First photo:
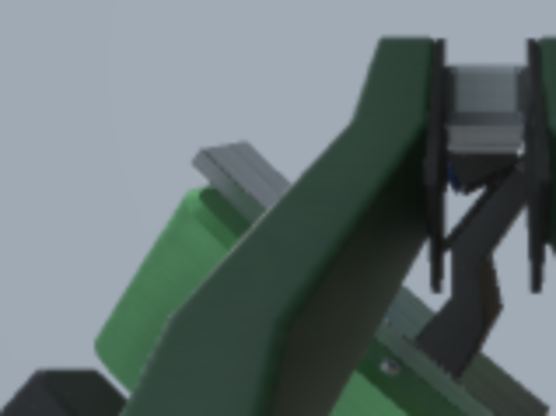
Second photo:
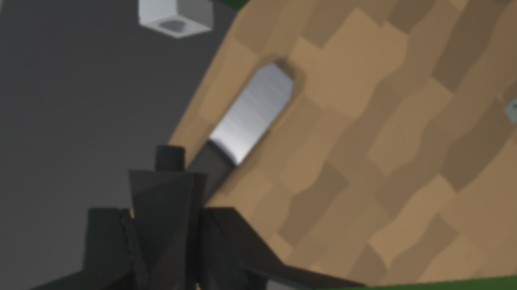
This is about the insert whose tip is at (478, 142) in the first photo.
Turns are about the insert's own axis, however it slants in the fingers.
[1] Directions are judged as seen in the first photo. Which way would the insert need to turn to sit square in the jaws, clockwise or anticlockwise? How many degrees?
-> Anticlockwise, 25°

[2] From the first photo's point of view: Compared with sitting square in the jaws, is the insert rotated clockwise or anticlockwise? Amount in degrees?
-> Clockwise, 25°

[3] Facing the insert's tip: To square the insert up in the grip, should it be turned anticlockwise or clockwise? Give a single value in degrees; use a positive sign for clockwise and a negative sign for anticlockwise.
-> -25
